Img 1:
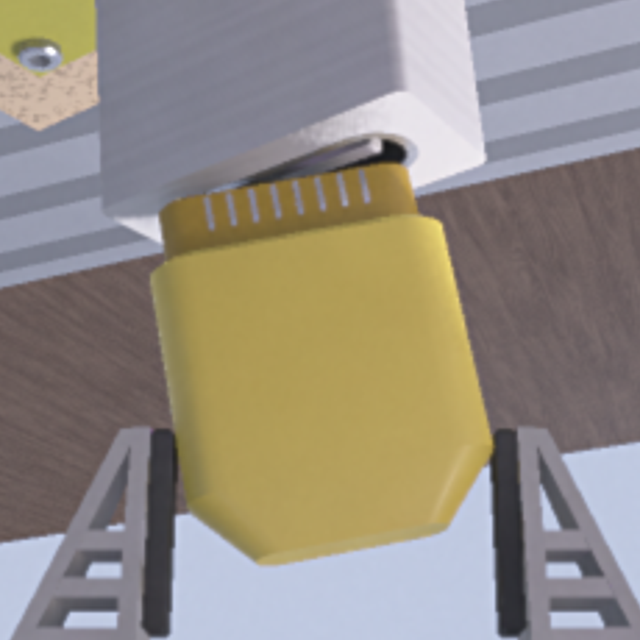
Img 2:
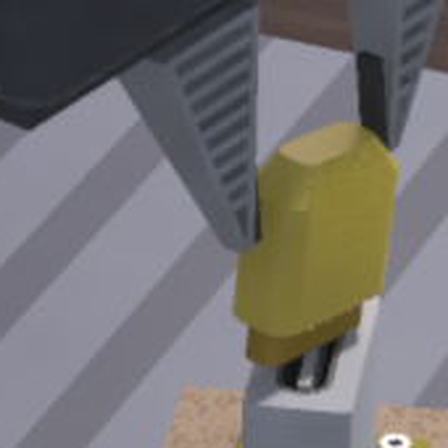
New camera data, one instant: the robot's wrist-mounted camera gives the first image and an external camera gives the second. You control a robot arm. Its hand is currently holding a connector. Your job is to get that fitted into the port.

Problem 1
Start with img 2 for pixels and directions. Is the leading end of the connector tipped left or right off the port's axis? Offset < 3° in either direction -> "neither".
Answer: Left
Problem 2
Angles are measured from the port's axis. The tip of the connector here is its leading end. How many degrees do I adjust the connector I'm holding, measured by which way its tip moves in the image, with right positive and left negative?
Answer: 5°
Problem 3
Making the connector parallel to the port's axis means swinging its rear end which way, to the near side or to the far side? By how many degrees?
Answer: Near side, 3°
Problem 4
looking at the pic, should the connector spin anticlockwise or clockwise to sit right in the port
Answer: anticlockwise
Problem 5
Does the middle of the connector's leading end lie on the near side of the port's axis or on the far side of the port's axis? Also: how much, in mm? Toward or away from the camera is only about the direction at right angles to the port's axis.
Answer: Far side, 0.3 mm
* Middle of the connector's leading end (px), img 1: [284, 194]
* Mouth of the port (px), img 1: [290, 186]
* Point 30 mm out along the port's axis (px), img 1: [314, 471]
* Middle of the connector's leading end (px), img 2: [303, 339]
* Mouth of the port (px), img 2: [312, 348]
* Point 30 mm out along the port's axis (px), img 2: [315, 190]
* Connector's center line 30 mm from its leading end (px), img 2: [323, 176]
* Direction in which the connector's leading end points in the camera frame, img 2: [-0.11, 0.86, 0.50]
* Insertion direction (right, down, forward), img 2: [-0.02, 0.83, 0.55]
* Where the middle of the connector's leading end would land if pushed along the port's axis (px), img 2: [303, 347]
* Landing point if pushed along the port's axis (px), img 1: [283, 180]
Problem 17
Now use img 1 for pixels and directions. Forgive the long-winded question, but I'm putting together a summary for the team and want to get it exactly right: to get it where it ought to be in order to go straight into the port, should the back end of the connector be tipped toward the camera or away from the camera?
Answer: Toward
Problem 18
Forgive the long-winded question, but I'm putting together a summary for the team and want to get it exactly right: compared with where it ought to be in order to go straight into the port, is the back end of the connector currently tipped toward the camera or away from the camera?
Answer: Away
